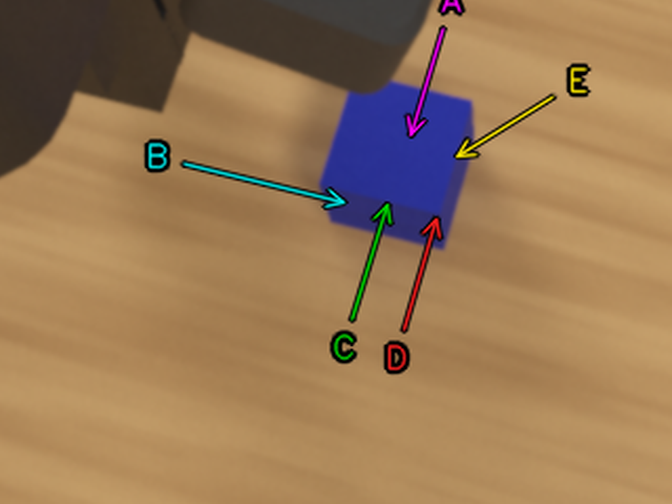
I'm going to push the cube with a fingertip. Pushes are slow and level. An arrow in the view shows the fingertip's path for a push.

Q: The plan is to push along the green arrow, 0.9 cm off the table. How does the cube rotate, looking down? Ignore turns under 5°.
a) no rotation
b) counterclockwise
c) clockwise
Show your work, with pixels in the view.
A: The push goes from [352, 319] to [387, 205].
In the view, it goes mostly up.
The center of mass is at [400, 162].
The push's line passes through the center of mass.
Pushing up, through the center of mass, slides it with almost no turn.
Answer: a
